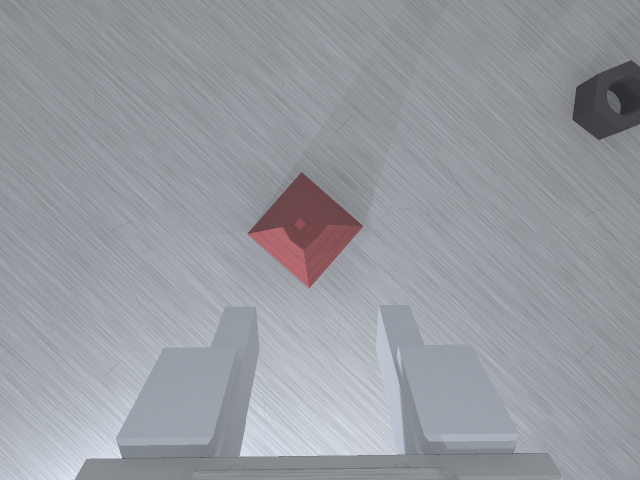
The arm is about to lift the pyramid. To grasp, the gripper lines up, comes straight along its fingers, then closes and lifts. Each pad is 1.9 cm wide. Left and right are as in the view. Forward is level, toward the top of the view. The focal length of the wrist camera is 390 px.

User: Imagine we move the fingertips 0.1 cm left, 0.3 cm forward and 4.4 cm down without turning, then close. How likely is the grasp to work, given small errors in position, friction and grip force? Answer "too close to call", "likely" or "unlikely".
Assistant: unlikely

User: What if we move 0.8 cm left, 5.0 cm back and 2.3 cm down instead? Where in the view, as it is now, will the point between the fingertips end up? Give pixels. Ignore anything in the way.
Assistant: (298, 431)

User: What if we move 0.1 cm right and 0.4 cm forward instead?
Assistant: (321, 314)

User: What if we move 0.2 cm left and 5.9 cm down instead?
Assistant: (313, 302)

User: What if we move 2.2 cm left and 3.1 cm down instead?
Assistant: (267, 312)

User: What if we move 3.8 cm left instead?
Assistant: (215, 326)

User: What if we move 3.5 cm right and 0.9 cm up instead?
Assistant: (419, 332)

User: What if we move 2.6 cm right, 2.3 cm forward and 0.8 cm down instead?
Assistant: (384, 262)
